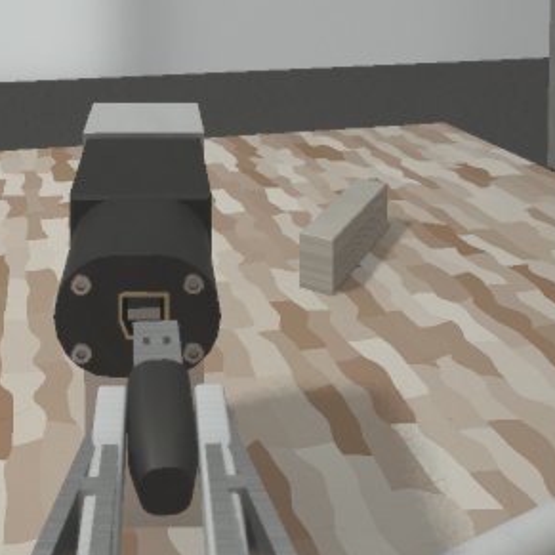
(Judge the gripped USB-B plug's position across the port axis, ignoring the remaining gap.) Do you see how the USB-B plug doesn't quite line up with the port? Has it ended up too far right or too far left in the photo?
It's ended up too far right.
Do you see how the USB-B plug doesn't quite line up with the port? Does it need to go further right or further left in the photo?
It needs to go further left.
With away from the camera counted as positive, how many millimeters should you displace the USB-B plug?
2 mm
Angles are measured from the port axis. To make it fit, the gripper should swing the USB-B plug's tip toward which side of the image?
Right
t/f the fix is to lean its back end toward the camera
true
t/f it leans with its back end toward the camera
false
